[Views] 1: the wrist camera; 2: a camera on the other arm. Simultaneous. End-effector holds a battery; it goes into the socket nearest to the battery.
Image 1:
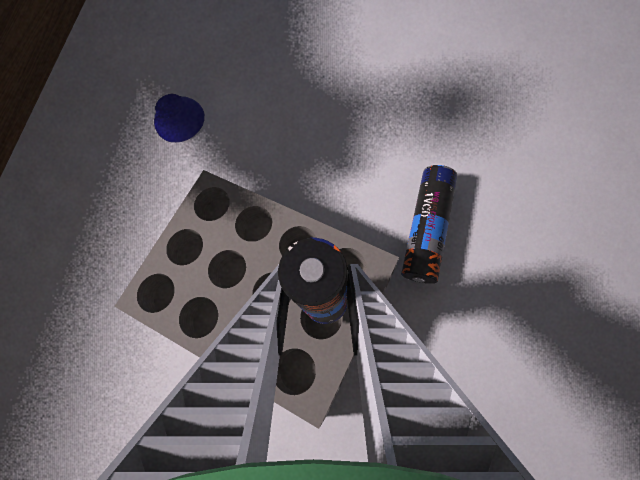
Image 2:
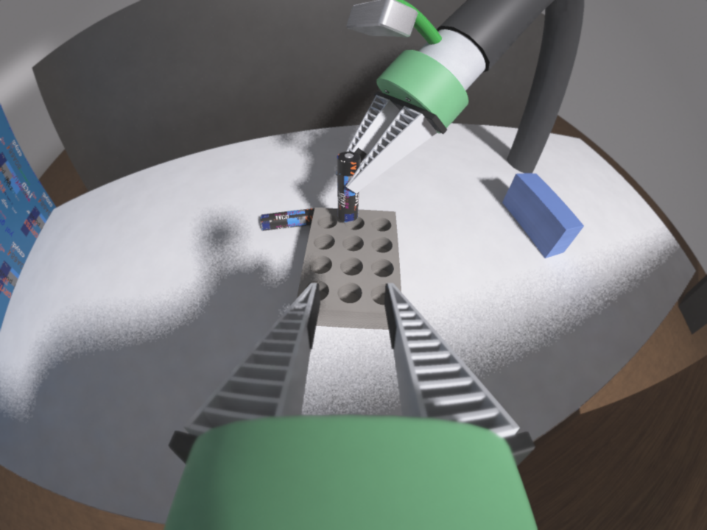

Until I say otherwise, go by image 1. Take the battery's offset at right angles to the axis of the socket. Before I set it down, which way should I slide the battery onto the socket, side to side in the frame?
Left

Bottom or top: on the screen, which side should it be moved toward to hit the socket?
bottom

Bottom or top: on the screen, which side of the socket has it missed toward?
top

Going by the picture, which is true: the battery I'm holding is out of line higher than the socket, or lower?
higher

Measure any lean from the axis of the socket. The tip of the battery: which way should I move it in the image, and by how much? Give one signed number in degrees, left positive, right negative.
-2°

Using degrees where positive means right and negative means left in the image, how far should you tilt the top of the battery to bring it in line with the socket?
-2°
